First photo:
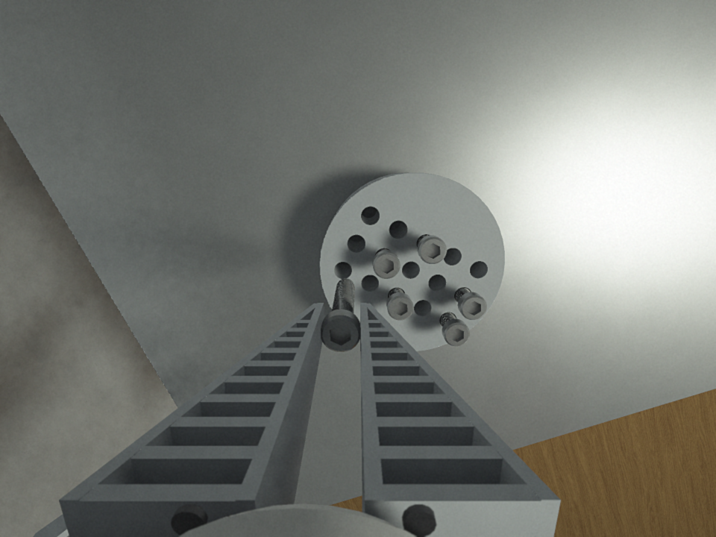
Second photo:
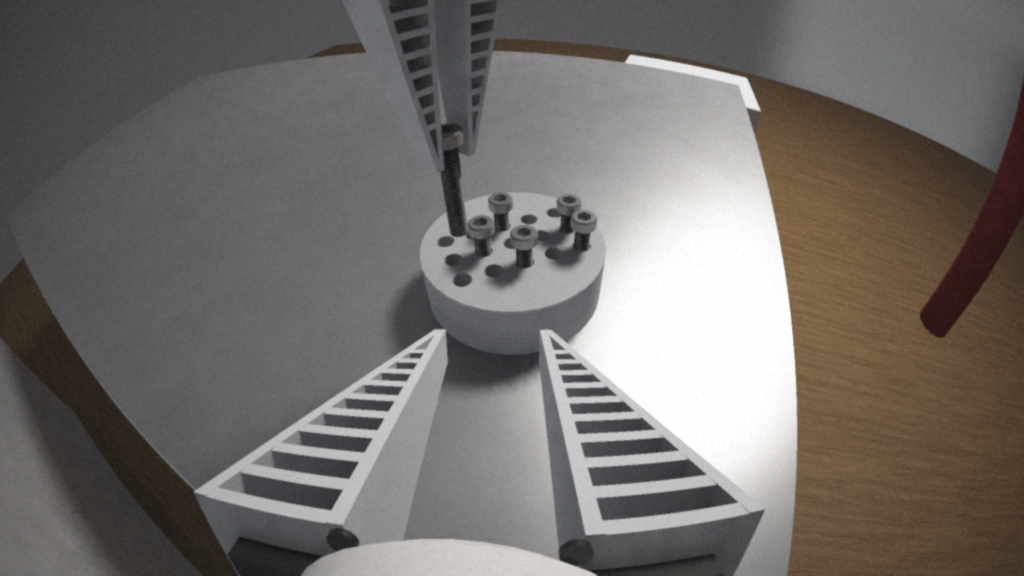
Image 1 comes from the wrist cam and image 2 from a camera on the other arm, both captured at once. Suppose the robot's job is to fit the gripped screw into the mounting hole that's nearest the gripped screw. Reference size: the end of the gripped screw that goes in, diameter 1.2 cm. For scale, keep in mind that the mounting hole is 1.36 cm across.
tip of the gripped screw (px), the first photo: [345, 286]
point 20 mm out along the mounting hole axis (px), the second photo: [458, 257]
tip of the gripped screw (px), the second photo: [459, 232]
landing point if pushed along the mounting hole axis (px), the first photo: [347, 270]
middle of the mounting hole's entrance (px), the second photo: [462, 279]
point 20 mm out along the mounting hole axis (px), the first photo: [341, 278]
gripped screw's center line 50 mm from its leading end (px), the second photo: [449, 161]

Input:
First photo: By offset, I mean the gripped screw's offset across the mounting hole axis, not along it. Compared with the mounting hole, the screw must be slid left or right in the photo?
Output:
Left

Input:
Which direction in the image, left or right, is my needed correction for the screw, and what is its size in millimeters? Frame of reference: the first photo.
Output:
Left, 3 mm
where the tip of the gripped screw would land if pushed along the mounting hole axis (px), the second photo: [465, 277]
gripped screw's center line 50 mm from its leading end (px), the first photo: [342, 317]
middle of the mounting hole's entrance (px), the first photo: [343, 270]

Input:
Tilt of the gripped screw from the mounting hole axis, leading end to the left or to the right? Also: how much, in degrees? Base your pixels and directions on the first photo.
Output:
0°
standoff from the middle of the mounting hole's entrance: 39 mm
